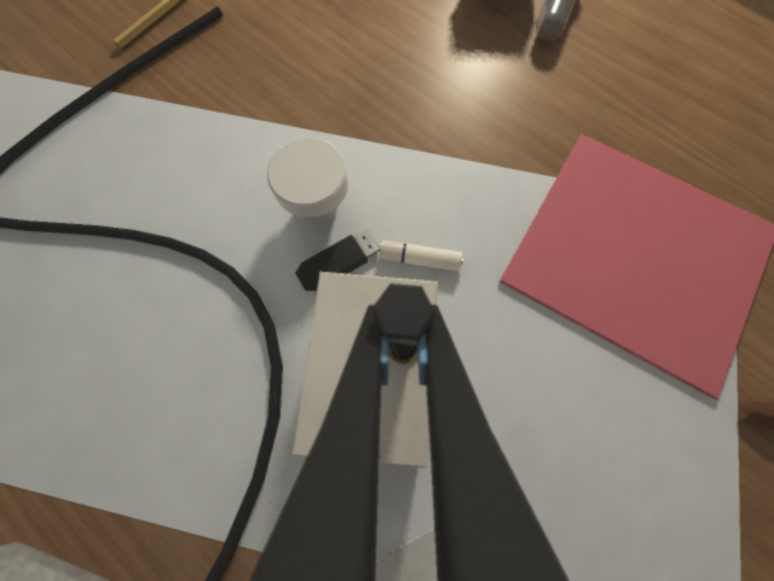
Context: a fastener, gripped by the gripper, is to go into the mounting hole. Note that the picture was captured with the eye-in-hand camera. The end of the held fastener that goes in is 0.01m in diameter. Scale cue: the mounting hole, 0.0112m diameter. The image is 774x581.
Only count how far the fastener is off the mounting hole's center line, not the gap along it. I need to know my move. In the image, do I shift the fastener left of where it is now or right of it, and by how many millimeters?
Right of it, 1 mm
